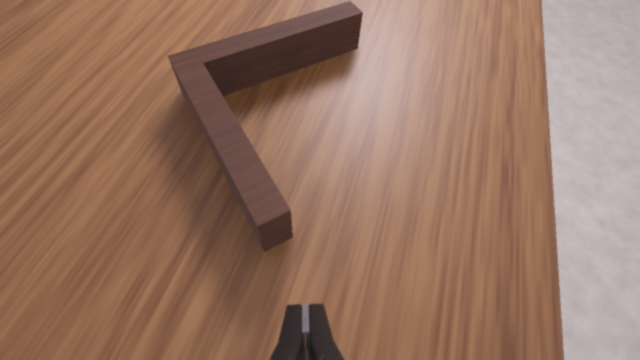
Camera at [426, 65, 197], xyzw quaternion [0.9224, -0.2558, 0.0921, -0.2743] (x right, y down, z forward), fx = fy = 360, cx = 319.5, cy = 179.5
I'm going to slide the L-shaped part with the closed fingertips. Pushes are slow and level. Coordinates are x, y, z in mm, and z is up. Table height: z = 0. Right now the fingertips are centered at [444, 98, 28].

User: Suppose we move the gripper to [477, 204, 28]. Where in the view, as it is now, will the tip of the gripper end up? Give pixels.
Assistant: [264, 135]

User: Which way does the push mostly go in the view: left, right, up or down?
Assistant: up

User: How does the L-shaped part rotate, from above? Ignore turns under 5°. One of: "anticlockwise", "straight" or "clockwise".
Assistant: straight

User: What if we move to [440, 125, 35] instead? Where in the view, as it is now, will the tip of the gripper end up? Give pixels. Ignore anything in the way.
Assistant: [267, 267]

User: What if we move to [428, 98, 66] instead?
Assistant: [263, 317]

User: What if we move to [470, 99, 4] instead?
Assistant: [346, 300]

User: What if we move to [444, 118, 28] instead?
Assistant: [284, 280]

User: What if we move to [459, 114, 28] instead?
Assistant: [314, 273]
